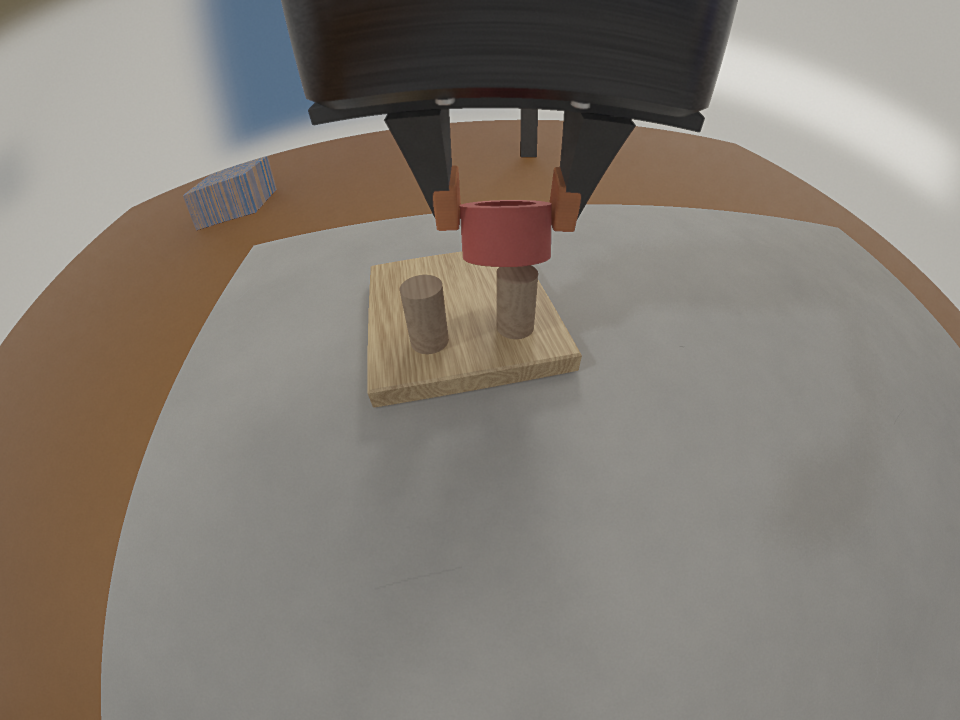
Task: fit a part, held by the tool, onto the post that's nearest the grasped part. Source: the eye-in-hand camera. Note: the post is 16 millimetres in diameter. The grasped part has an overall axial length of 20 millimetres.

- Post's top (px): [517, 272]
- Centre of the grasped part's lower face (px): [506, 256]
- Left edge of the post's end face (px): [496, 271]
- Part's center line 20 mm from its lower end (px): [505, 204]
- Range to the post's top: 14.4 cm
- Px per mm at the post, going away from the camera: 1.4
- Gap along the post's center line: 5.0 mm
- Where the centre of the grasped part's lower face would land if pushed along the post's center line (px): [506, 267]
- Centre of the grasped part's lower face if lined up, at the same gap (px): [517, 261]
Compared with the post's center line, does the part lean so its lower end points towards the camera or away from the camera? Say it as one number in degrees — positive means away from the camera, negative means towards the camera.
-17.0
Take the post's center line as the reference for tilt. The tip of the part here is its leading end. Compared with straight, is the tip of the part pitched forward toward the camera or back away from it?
The tip is pitched forward toward the camera.
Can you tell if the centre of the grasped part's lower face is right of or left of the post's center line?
Left
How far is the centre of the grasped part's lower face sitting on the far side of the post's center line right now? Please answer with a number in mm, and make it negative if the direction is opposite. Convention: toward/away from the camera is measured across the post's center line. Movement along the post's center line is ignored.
3.4
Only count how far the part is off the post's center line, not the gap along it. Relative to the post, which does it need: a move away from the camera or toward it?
toward
